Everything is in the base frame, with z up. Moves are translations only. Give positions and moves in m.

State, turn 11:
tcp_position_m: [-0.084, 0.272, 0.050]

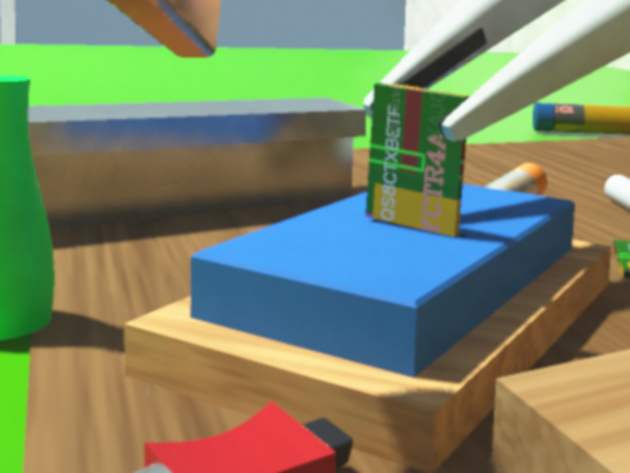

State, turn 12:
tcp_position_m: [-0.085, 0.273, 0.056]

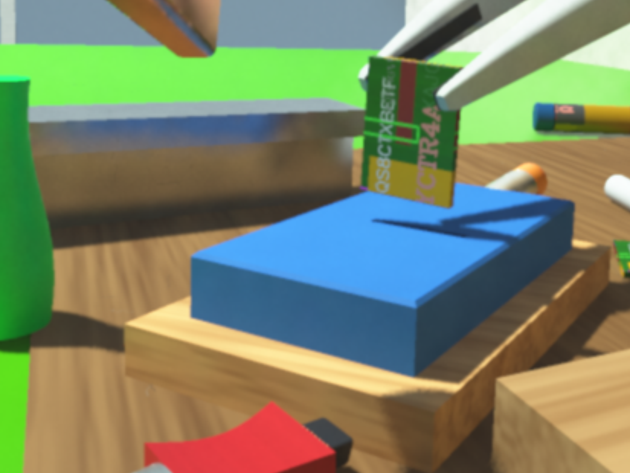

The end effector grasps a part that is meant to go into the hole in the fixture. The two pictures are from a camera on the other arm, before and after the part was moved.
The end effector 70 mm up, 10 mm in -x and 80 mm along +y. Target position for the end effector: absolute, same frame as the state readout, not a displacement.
[-0.095, 0.353, 0.126]

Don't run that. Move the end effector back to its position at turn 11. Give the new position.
[-0.084, 0.272, 0.050]
